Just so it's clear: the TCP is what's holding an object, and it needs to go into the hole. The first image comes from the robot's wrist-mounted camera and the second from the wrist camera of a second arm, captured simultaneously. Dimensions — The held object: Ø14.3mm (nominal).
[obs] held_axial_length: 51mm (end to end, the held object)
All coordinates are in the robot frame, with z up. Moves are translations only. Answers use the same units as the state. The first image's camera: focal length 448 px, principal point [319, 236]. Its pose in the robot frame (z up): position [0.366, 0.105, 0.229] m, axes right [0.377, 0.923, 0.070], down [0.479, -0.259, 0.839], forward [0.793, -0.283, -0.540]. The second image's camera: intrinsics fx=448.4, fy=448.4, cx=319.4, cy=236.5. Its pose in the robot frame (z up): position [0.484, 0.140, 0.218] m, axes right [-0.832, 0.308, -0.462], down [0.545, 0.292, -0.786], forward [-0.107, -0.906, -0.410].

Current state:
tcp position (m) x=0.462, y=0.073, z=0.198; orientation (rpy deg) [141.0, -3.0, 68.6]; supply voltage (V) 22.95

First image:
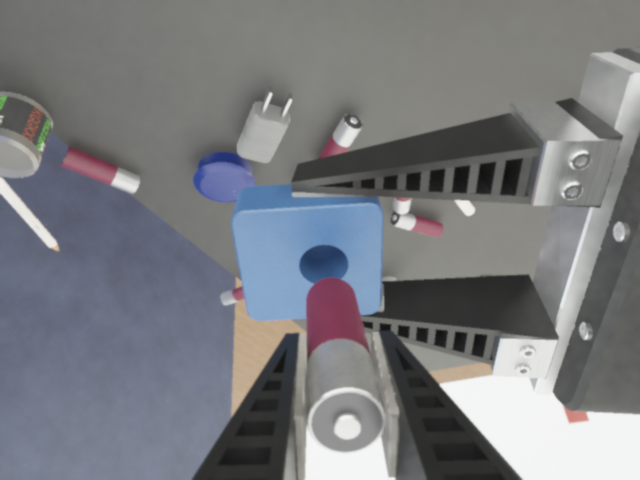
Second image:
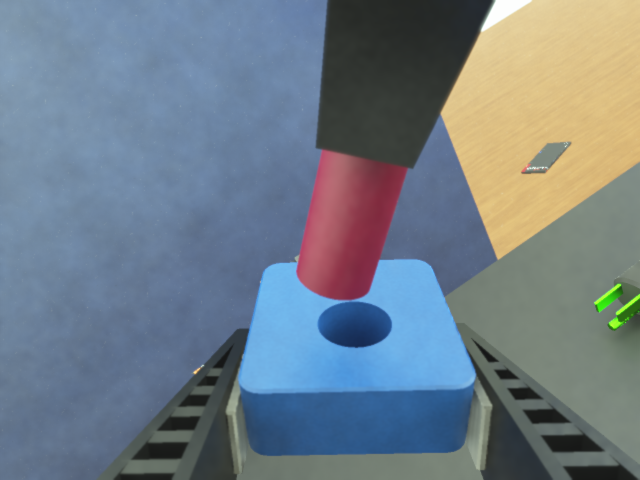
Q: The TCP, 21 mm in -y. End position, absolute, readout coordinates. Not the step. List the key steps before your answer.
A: Now at x=0.462, y=0.073, z=0.198
Move by x=0.000, y=-0.021, z=0.000
x: 0.462 + 0.000 = 0.462
y: 0.073 - 0.021 = 0.052
z: 0.198 + 0.000 = 0.198
Final answer: x=0.462, y=0.052, z=0.198
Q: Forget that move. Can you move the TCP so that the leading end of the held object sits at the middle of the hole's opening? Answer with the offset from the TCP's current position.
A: x=0.001, y=-0.002, z=-0.012
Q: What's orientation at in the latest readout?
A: [141.0, -3.0, 68.6]
